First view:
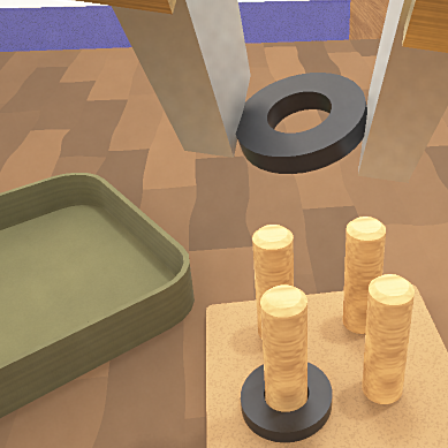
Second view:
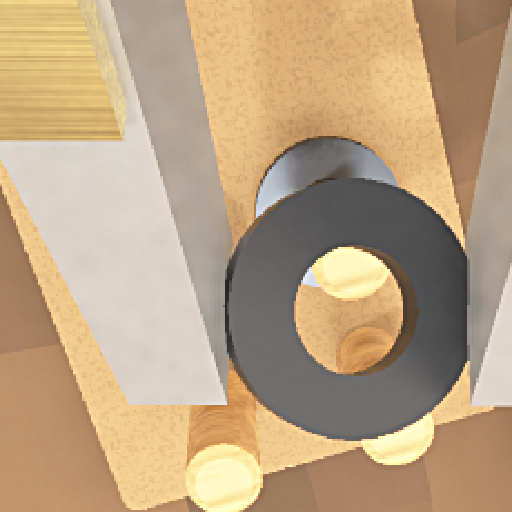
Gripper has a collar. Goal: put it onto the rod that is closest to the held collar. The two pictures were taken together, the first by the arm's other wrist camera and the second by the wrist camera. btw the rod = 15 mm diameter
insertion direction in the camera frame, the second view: [-0.13, -0.38, 0.91]
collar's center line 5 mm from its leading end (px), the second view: [355, 311]
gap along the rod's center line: 62 mm
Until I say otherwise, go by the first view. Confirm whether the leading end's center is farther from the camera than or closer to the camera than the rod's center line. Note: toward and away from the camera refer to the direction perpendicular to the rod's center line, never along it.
closer
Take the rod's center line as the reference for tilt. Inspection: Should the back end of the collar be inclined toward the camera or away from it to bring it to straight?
The back end should be inclined 13° away from the camera.
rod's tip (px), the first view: [283, 296]
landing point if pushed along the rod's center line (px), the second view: [309, 217]
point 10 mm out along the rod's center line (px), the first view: [283, 271]
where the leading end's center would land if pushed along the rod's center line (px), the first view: [305, 316]
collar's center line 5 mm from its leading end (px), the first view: [299, 113]
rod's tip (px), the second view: [352, 262]
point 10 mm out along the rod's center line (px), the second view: [358, 275]
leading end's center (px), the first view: [304, 129]
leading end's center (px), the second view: [344, 310]
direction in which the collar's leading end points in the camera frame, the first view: [0.20, 0.70, 0.69]
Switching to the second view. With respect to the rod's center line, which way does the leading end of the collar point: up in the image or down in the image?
down
